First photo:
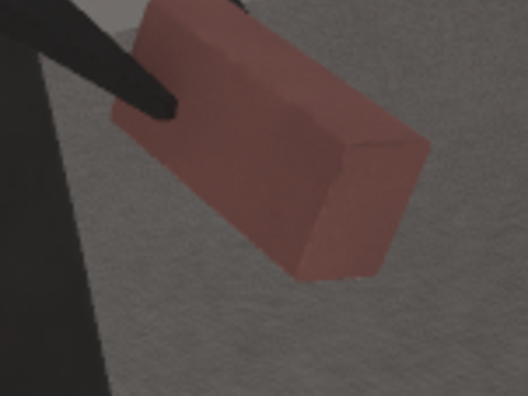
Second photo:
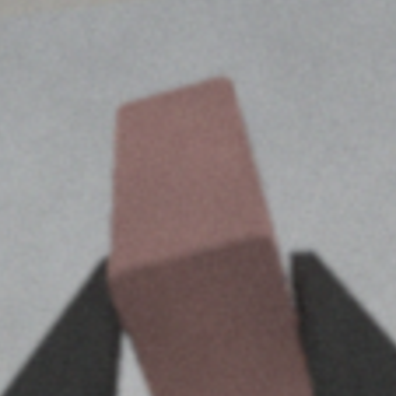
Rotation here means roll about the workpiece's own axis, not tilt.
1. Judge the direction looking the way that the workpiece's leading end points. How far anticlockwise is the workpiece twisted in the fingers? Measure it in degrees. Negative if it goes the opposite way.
14

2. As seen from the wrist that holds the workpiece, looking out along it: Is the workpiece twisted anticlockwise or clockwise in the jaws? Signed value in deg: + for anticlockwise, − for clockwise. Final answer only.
14

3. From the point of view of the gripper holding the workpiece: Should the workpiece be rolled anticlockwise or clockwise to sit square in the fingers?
Clockwise

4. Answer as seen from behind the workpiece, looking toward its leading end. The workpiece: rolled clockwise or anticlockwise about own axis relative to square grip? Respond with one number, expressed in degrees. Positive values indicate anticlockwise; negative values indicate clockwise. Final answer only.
14
